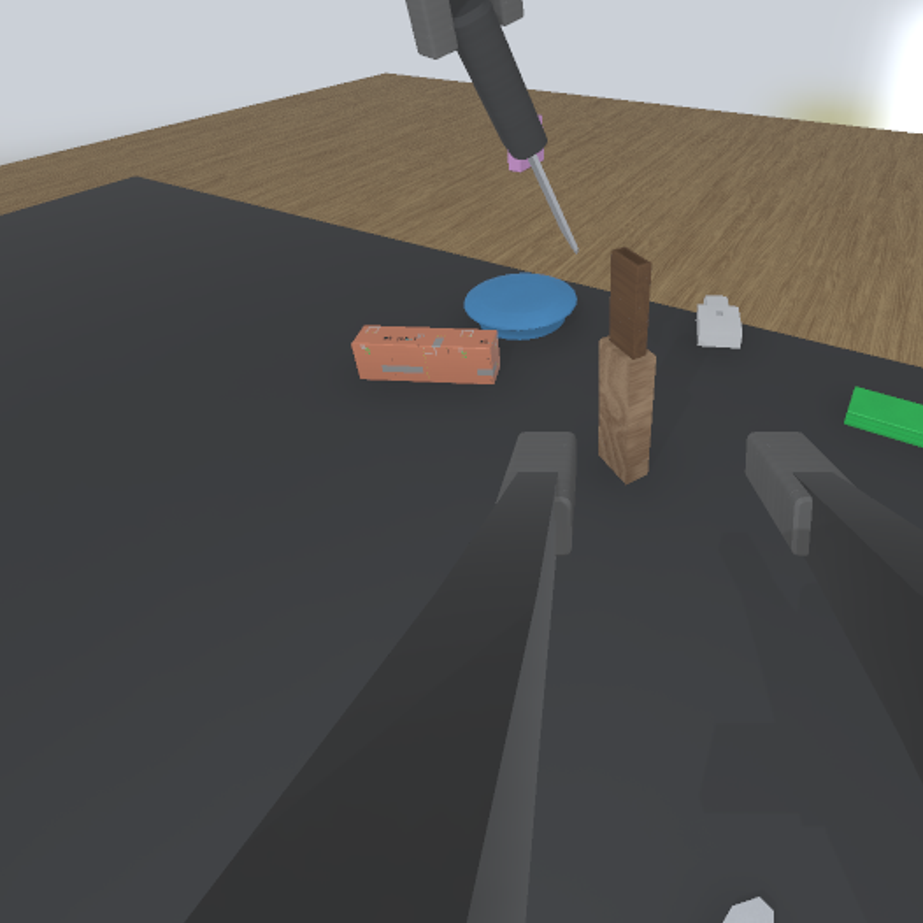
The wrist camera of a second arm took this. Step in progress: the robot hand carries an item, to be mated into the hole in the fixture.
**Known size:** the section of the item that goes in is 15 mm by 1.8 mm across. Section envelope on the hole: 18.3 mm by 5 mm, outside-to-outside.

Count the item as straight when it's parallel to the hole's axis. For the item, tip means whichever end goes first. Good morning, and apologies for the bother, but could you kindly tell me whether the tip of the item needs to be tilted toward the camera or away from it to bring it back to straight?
Toward

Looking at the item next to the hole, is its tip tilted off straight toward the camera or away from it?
Its tip is tilted off away from the camera.

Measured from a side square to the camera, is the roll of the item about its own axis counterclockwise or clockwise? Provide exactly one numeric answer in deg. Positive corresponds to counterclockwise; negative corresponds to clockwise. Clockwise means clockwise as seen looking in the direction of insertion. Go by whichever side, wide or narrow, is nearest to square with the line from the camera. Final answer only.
8

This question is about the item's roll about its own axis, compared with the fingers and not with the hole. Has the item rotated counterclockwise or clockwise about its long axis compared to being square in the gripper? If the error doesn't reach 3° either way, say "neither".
clockwise

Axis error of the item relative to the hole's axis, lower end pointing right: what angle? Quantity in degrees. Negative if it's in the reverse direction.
14
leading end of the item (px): (574, 250)
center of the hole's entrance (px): (631, 256)
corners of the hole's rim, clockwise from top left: (615, 250), (624, 248), (647, 262), (638, 264)
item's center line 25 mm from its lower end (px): (558, 215)
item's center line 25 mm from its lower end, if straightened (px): (573, 199)
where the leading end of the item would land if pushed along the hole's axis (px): (574, 254)
